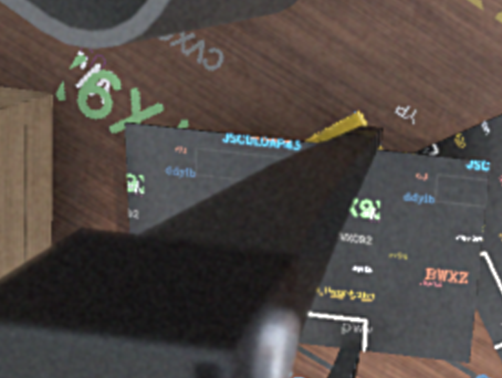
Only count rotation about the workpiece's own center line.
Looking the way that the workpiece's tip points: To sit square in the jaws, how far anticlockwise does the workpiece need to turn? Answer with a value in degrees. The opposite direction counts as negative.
-5

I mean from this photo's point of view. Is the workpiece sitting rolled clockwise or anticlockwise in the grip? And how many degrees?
Anticlockwise, 5 deg
